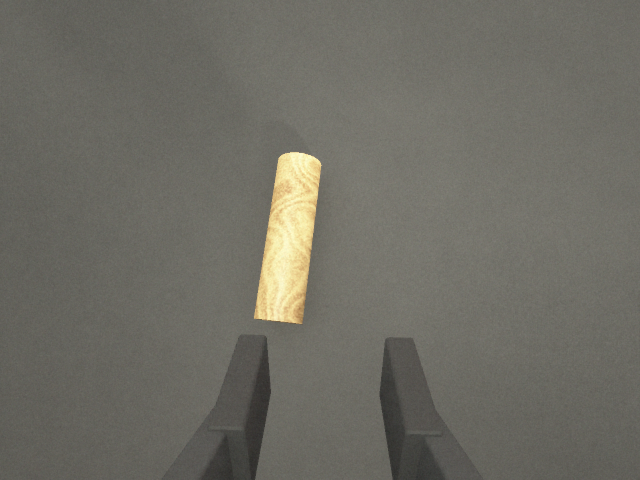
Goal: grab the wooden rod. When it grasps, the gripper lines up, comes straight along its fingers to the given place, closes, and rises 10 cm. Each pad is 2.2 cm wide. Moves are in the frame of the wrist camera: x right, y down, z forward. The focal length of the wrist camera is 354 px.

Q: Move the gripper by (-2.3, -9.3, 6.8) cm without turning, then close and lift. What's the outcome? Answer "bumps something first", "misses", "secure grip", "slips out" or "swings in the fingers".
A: misses
